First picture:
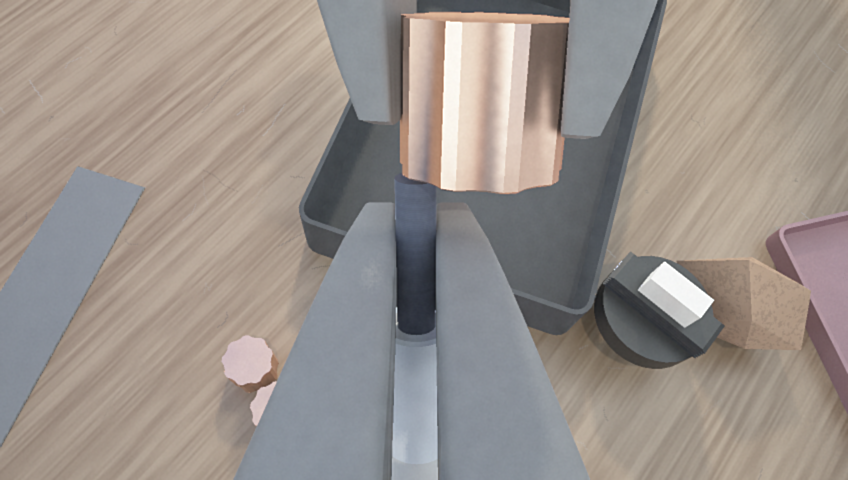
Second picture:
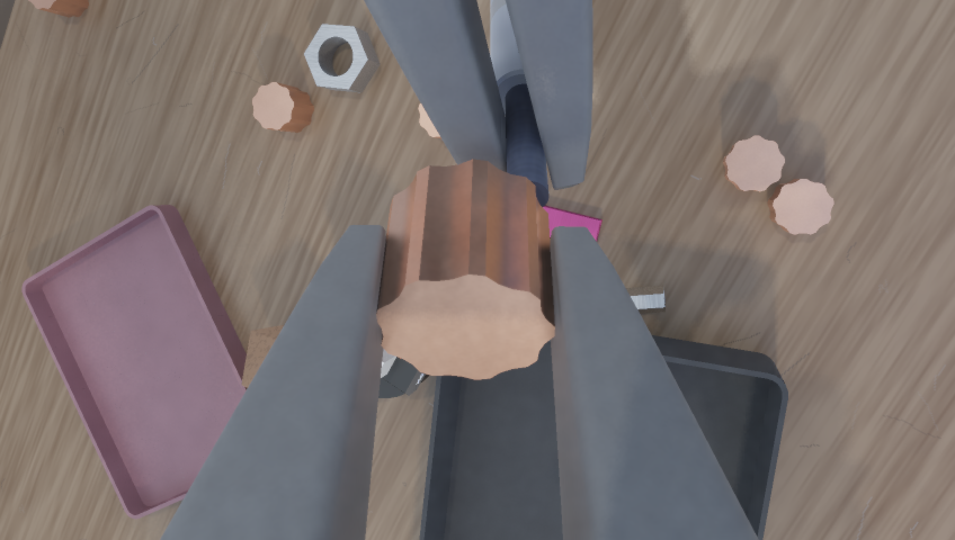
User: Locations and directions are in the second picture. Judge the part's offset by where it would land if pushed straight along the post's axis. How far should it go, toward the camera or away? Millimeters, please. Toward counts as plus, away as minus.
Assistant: +3 mm

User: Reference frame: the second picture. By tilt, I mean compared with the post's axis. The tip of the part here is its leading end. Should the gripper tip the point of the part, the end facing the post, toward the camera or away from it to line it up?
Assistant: Away from it

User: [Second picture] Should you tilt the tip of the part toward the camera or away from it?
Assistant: away

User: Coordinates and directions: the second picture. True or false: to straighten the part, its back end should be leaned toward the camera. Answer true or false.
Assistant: true

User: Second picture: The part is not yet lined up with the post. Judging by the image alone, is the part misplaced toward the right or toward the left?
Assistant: Toward the left

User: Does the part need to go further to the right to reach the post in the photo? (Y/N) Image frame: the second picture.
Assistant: Y

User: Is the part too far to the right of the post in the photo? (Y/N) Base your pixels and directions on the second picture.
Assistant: N
